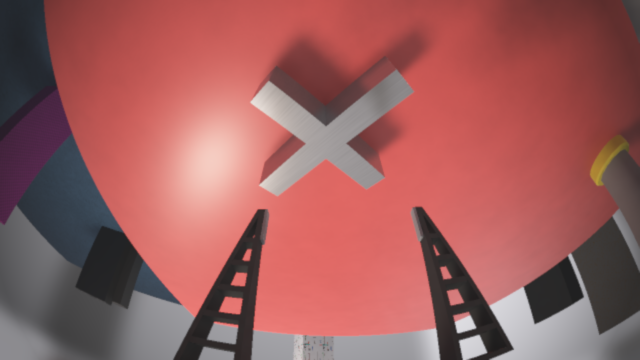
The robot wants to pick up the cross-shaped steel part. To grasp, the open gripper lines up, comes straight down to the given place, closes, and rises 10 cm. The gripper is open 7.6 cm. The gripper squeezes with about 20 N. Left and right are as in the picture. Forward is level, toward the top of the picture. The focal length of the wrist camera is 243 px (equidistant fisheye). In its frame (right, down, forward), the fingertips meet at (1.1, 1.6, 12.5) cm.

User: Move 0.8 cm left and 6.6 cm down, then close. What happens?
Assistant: It's held firmly, and lifts cleanly.
